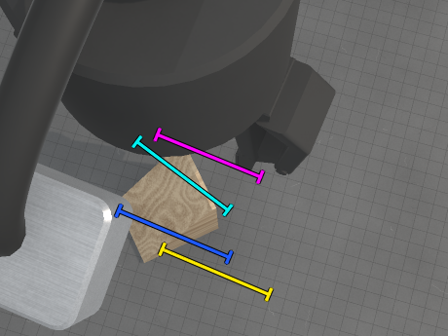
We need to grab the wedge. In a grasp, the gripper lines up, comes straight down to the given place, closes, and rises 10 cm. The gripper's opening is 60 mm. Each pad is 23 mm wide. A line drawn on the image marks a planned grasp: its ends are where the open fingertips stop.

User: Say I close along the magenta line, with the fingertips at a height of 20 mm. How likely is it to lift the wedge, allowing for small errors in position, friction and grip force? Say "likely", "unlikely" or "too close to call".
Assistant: unlikely
